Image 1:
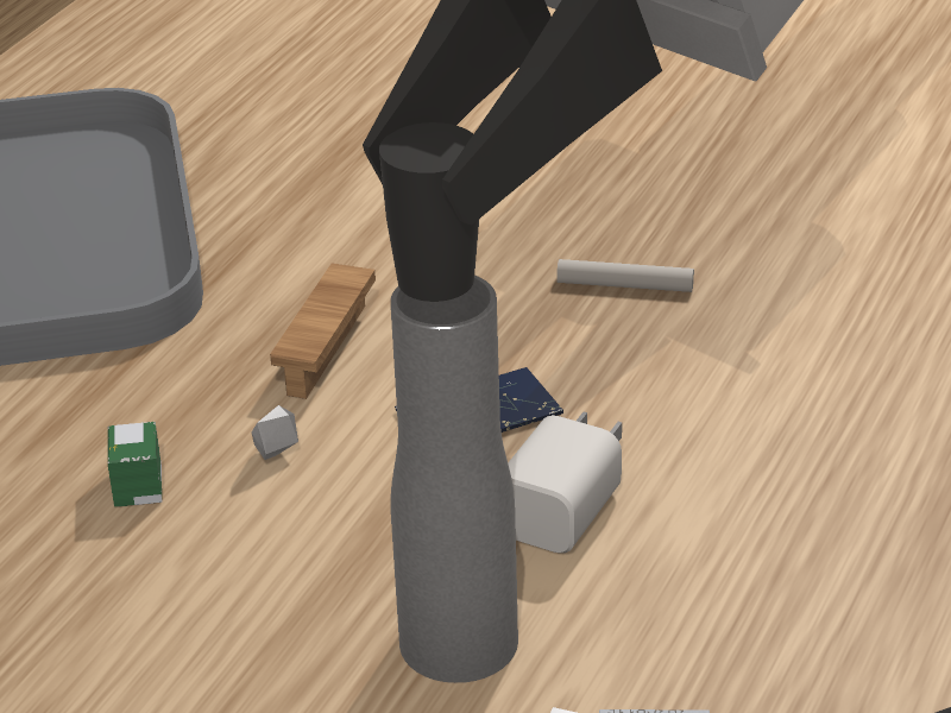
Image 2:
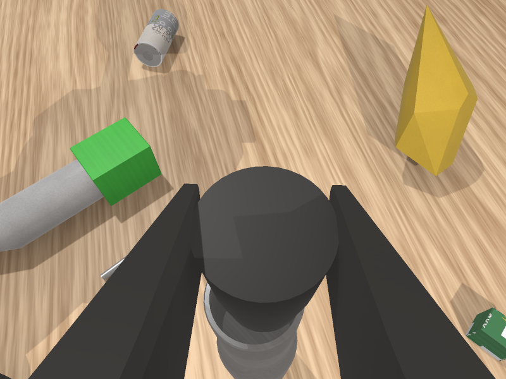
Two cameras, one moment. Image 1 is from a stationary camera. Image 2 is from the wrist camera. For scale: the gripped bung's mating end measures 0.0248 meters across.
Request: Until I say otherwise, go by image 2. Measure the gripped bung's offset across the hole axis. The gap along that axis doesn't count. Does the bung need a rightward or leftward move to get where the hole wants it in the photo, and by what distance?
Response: Leftward, 2.6 mm
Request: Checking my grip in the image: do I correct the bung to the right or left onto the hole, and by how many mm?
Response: Left, 2.6 mm
